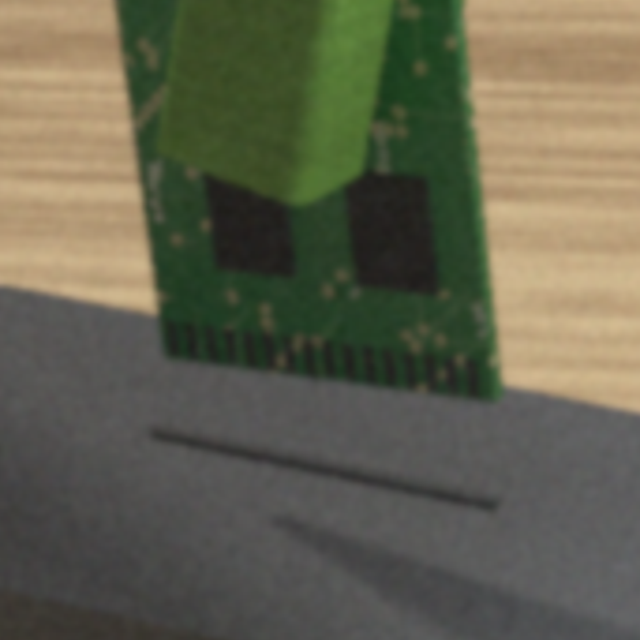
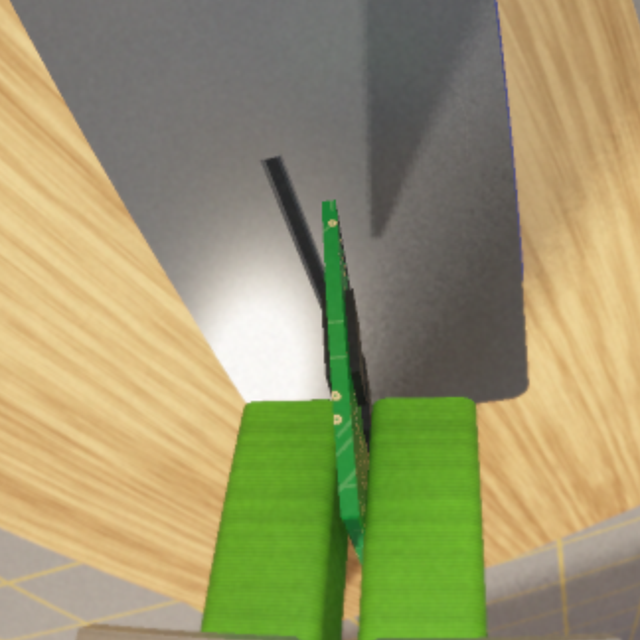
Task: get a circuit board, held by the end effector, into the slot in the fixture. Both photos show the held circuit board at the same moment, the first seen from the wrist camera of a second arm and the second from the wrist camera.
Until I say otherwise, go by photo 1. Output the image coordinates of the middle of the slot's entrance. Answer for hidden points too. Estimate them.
[320, 466]

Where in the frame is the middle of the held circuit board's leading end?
[330, 378]

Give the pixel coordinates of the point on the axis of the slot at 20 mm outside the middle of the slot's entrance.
[329, 263]

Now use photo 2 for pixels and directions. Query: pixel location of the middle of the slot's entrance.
[306, 249]

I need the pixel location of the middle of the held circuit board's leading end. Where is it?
[344, 286]

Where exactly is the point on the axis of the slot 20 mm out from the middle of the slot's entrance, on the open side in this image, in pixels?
[298, 352]

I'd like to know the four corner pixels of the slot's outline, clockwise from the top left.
[264, 161], [279, 158], [341, 320], [329, 322]

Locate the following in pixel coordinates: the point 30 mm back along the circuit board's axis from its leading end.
[361, 501]

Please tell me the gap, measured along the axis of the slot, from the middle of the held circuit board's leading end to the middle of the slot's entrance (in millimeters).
12.5 mm

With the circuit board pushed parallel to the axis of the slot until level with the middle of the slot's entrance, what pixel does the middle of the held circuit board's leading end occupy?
[346, 225]

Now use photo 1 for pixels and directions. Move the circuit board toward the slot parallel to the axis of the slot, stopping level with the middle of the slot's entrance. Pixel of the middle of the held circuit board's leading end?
[324, 506]

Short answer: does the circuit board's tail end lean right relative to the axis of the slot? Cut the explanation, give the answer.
no

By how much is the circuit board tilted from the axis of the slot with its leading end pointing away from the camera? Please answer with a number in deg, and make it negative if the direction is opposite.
-1

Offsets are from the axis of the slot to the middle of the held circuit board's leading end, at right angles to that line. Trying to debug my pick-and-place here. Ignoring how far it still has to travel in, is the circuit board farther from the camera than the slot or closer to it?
Closer

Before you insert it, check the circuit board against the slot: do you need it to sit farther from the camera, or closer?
Farther

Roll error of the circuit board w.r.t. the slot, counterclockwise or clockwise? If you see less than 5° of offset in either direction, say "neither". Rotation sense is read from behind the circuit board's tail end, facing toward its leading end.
clockwise

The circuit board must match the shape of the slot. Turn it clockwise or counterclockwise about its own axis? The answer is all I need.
counterclockwise

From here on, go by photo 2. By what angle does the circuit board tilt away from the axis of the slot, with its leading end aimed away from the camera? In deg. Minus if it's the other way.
-7

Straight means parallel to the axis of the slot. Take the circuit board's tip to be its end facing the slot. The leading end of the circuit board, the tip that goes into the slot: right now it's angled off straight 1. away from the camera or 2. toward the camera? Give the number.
2

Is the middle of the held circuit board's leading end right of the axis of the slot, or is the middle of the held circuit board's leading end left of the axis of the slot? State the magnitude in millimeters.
right, 5.6 mm

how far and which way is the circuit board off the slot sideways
5.6 mm right
